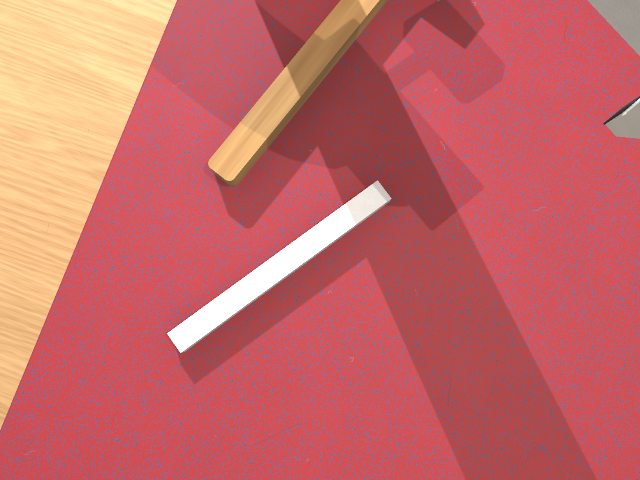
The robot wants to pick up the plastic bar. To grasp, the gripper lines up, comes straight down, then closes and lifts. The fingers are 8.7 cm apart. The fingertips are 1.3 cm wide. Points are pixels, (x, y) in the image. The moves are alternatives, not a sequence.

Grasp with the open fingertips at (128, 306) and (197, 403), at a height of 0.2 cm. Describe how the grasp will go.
The fingers miss it, and close on air.

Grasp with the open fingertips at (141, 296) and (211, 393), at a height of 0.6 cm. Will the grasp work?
Yes.

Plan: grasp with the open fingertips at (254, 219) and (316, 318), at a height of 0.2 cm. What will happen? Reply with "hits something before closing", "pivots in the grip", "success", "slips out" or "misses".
success
